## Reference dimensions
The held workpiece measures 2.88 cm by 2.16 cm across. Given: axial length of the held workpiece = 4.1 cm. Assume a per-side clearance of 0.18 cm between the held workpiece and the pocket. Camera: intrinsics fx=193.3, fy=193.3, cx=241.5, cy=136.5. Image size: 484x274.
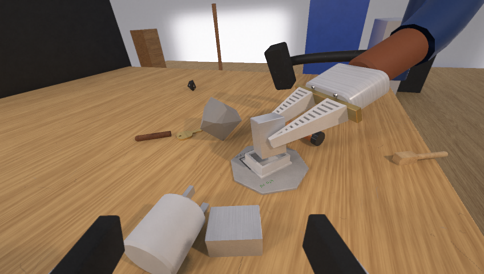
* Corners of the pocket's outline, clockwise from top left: (249, 154), (271, 144), (285, 154), (262, 165)
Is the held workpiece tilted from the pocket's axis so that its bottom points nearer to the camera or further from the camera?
Nearer
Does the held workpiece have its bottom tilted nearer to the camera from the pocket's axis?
Yes
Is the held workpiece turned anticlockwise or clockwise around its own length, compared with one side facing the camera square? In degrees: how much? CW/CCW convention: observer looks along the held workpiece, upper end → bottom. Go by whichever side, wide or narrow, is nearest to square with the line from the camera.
Anticlockwise, 25°
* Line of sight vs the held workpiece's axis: 62°
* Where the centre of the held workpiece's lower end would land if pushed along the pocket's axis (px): (269, 158)
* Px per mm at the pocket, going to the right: 0.9
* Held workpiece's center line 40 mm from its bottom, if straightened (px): (270, 119)
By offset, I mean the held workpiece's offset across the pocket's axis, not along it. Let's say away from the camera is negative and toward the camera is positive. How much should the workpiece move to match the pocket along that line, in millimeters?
-8.1 mm
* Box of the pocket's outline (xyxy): [249, 144, 285, 165]
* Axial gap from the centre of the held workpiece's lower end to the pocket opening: 9.2 mm
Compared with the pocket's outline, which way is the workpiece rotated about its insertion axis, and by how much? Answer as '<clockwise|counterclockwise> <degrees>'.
clockwise 11
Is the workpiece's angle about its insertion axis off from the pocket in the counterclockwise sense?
No.
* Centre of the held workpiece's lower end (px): (269, 152)
